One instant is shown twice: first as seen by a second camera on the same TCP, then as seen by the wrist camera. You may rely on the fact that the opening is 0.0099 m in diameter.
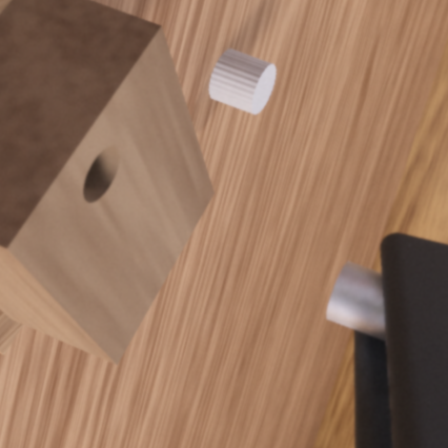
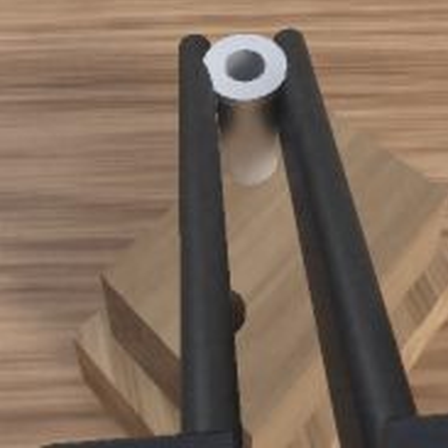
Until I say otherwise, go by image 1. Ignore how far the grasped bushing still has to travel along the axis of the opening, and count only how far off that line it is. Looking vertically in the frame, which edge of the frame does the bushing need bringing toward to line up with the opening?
The top edge

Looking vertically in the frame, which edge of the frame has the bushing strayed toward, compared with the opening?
The bottom edge

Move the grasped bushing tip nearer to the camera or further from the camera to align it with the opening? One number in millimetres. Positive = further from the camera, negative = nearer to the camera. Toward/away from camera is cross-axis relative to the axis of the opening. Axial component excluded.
-6.3

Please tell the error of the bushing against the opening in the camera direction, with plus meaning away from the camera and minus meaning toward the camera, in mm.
+6.3 mm

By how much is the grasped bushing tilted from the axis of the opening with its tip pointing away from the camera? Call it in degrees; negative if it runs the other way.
1.3
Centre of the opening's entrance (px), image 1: x=101, y=174
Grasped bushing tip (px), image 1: x=338, y=289
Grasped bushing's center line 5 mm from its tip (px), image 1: x=366, y=300
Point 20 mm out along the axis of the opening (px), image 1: x=211, y=218
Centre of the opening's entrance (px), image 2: x=221, y=311
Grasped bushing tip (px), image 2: x=249, y=158
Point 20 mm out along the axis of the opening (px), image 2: x=219, y=255
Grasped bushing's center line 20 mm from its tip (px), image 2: x=245, y=80
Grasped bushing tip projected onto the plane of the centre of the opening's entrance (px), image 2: x=249, y=289
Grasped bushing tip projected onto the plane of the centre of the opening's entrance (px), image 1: x=108, y=197

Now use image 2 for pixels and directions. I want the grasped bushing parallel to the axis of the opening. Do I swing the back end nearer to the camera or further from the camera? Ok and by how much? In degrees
Further, 0.4 degrees

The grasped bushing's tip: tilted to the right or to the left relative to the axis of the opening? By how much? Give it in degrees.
Right, 2.0 degrees

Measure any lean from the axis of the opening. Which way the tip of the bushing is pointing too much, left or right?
It points too much to the right.
